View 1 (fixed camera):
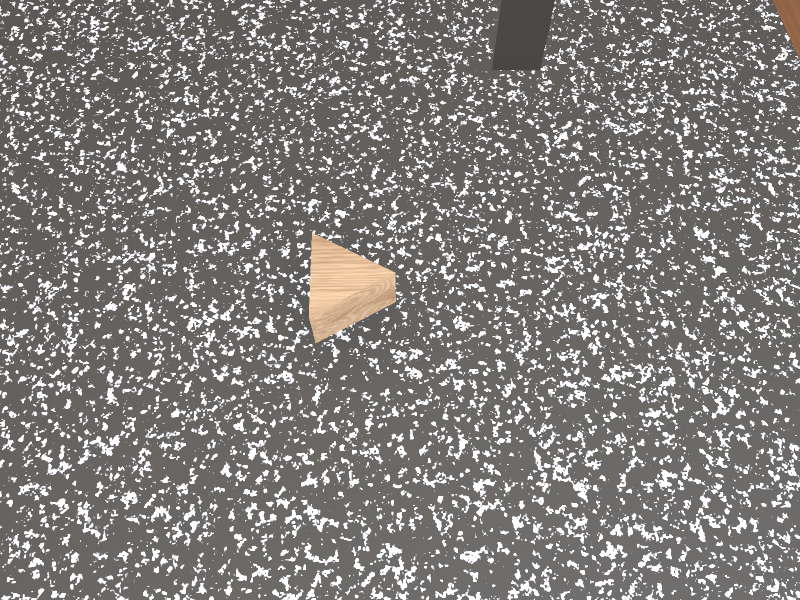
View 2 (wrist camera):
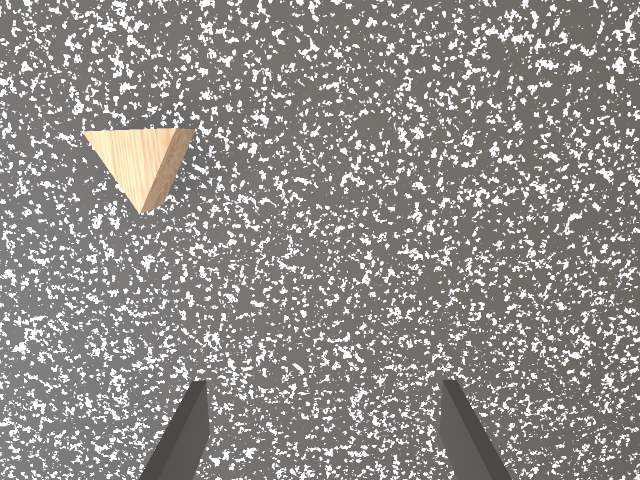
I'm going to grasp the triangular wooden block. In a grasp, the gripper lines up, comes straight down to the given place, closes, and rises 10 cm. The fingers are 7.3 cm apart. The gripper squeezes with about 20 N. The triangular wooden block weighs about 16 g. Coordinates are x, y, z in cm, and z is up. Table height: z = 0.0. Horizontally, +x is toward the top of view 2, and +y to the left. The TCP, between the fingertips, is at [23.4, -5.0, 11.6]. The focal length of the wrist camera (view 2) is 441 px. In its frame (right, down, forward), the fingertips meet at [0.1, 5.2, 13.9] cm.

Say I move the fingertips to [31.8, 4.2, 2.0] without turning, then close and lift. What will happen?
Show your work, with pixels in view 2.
Open fingertips: [58, 136] and [208, 135]
Their height above the table: 2.0 cm
Way in: clear.
The fingers overlap it by 1.2 cm from their tips.
Width at the pads: 4.3 cm
Once gripped, the pads press on it head-on.
Weight: about 16 g
Center of mass: [146, 157], 1.0 cm horizontally from the middle of where it's gripped
The pads can hold that.
Answer: It's held firmly, and lifts cleanly.
